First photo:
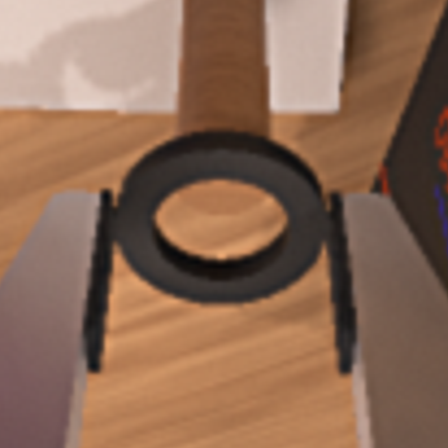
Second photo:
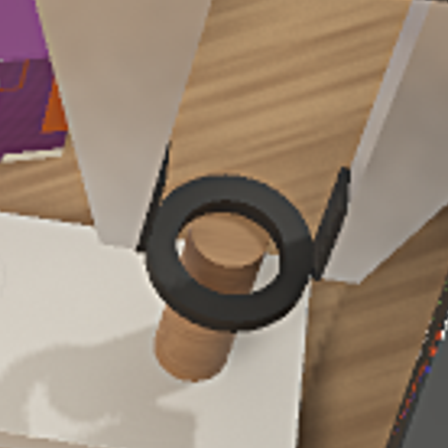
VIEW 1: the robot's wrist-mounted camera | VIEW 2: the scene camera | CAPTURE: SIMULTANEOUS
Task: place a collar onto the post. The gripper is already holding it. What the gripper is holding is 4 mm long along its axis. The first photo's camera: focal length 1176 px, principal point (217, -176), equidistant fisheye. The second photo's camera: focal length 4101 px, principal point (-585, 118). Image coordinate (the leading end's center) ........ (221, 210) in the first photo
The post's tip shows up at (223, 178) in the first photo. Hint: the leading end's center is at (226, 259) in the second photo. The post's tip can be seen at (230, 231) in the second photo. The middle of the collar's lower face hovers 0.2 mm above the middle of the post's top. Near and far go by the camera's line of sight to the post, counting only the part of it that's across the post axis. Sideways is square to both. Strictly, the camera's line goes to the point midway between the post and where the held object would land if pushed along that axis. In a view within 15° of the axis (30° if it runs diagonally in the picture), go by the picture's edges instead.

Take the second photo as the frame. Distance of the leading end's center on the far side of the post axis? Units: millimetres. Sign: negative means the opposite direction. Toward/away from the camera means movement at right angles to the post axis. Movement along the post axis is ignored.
-5.1
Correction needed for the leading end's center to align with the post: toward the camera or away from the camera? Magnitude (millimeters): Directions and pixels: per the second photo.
away, 5.1 mm
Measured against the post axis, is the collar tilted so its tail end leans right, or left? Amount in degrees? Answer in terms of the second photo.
0.0°
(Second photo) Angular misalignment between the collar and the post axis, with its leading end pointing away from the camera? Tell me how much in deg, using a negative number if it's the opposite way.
0.0
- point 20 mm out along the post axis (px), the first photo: (222, 294)
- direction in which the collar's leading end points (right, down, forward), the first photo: [0.01, -0.39, 0.92]
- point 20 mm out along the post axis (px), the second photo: (251, 170)
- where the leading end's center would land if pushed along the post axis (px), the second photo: (226, 260)
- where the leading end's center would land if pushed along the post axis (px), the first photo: (221, 209)
